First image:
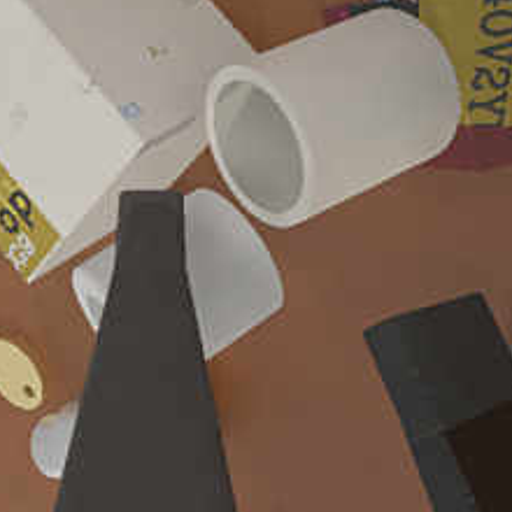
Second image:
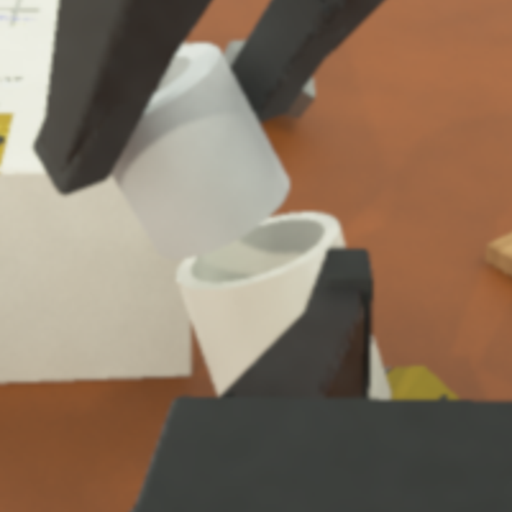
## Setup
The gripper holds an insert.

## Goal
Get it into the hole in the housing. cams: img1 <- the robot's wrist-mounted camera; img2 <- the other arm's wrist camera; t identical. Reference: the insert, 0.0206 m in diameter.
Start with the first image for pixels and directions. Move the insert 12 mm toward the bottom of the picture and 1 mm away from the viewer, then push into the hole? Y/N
No. That move goes the wrong way. Tilt the insert's rear end 8.2° toward the top of the picture and 7.7° toward the viewer, pivoting on its leading end. Shift the insert 12 mm toward the top of the picture and 1 mm away from the viewer. Then push it straight in.
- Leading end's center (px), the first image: (235, 250)
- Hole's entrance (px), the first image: (256, 147)
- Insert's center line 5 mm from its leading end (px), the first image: (208, 268)
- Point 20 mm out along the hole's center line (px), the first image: (144, 196)
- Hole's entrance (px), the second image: (257, 249)
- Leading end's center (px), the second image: (222, 213)
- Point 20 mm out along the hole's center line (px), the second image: (216, 126)
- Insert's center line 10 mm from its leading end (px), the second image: (188, 154)
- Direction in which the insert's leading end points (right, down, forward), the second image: [0.40, 0.82, 0.40]
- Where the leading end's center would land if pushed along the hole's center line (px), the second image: (245, 283)
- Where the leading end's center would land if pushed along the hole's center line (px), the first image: (293, 221)

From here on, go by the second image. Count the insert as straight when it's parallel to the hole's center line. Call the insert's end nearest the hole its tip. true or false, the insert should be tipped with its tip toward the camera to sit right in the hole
true
